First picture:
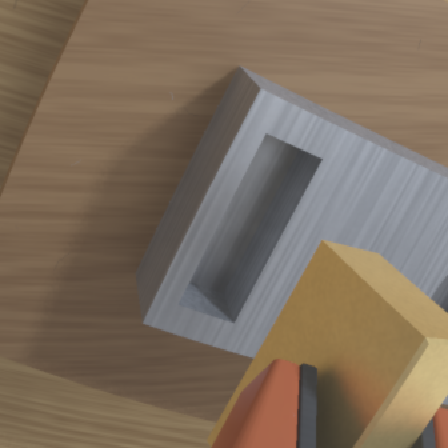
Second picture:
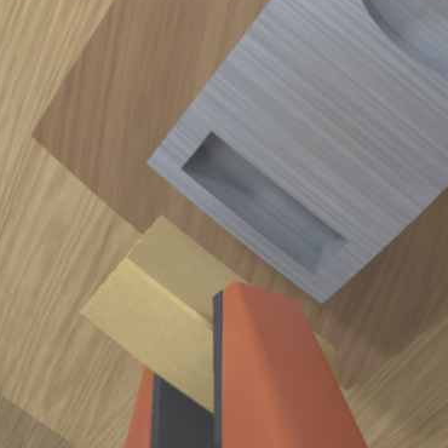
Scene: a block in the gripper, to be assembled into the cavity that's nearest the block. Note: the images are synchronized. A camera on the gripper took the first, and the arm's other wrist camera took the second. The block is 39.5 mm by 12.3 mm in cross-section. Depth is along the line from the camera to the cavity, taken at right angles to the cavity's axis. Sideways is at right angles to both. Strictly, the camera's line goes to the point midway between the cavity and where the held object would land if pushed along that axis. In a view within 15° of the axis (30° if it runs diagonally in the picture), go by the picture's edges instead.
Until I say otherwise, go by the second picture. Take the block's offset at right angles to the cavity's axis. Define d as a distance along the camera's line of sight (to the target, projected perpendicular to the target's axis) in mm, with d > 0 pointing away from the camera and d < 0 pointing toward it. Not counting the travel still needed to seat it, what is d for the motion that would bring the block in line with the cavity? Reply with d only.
-1
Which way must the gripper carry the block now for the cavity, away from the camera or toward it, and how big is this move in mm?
Toward the camera, 1 mm.
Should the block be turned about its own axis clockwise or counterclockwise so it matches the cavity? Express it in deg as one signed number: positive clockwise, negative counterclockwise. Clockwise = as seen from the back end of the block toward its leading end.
0
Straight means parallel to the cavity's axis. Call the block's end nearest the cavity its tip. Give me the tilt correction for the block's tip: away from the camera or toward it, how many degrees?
Toward the camera, 16°
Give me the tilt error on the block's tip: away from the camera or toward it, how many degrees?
Away from the camera, 16°
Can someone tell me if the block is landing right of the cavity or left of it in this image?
It's landing right of it.
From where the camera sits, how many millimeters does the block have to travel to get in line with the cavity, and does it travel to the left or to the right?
3 mm, to the left
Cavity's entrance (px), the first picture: (248, 233)
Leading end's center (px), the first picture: (288, 349)
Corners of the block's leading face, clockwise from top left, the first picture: (320, 241), (372, 254), (262, 435), (209, 435)
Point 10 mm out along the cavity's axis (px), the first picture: (259, 256)
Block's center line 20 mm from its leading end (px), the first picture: (362, 435)
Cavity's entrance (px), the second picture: (263, 205)
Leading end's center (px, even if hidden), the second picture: (227, 306)
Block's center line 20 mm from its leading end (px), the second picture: (213, 357)
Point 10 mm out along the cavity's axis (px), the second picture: (252, 226)
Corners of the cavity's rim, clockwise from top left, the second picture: (211, 130), (349, 241), (313, 275), (180, 168)
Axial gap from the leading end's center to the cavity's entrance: 36 mm
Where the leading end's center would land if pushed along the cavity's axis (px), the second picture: (275, 215)
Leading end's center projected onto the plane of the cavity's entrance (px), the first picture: (240, 248)
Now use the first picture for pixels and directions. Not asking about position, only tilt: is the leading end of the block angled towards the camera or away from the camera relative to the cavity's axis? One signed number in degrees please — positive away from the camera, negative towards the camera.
-14
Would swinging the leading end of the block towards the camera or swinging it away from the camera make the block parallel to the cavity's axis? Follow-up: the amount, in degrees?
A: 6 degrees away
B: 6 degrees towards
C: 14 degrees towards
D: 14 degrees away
D
